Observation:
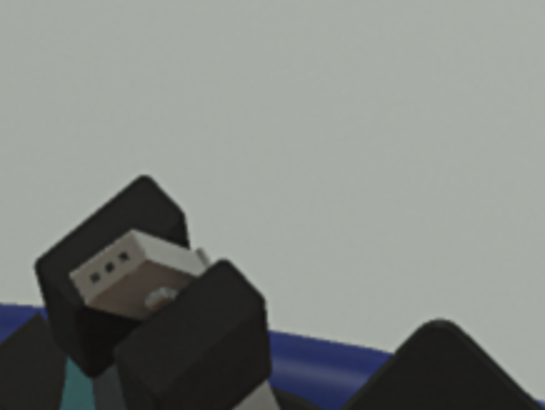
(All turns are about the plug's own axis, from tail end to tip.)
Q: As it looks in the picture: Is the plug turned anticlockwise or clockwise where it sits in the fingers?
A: Clockwise
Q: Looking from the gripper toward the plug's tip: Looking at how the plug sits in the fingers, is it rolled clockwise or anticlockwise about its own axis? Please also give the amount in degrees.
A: 11° anticlockwise
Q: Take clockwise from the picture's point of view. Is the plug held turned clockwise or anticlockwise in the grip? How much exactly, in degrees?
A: 11° clockwise
